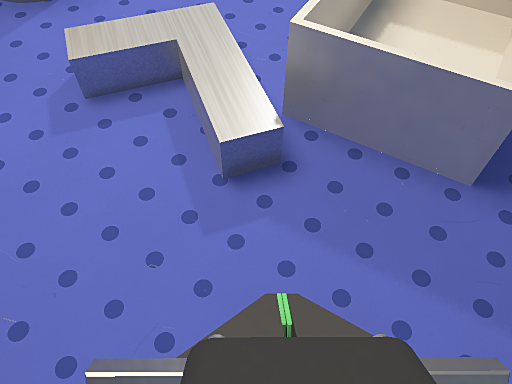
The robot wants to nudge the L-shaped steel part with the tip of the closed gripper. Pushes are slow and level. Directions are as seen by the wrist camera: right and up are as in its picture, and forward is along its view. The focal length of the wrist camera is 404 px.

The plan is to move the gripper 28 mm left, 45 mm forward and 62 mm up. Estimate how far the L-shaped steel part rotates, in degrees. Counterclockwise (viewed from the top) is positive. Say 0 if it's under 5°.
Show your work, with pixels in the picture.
The push goes from (281, 301) to (210, 133).
In the picture, it goes mostly up.
The center of mass is at (185, 71).
The push's line passes through the center of mass.
Pushing up, through the center of mass, slides it with almost no turn.
Answer: 0
